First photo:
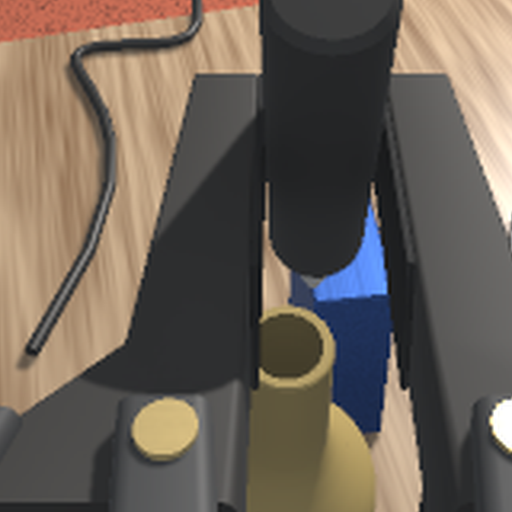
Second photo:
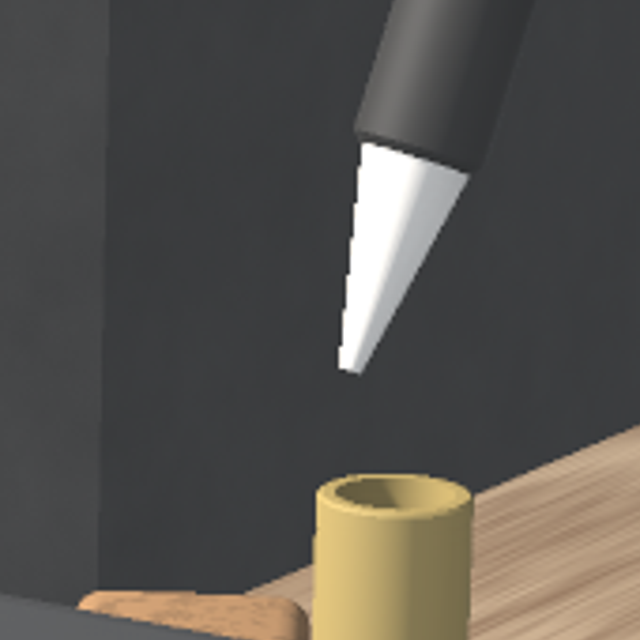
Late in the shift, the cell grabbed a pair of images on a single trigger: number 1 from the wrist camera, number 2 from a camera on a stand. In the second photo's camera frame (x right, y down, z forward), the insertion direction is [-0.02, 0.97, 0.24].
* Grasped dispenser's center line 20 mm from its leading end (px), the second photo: (411, 175)
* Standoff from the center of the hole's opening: 12 mm
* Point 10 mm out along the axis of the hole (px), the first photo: (288, 305)
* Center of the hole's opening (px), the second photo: (395, 493)
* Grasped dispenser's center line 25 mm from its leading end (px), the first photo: (316, 222)

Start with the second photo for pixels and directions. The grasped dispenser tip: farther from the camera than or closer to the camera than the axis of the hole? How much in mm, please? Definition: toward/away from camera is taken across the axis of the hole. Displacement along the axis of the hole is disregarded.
1 mm farther
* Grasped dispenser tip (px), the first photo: (312, 280)

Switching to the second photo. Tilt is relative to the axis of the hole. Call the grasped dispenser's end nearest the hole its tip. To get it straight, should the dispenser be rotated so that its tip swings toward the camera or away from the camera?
Away from the camera

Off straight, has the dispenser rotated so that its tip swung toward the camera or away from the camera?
Toward the camera

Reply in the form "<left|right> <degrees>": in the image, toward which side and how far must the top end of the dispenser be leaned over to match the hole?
left 15.5

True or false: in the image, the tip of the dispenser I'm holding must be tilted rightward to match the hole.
True
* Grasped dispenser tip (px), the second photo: (350, 370)
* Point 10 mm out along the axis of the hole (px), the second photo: (398, 394)
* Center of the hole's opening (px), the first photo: (287, 345)
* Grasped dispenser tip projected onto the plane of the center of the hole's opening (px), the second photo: (346, 489)

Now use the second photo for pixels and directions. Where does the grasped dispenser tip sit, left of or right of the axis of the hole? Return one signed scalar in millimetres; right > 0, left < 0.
-5
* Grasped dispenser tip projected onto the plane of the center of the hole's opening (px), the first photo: (310, 329)

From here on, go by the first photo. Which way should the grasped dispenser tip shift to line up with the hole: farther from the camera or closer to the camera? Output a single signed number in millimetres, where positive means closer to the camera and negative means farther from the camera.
3

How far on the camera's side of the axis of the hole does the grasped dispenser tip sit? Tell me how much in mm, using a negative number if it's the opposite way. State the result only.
-3
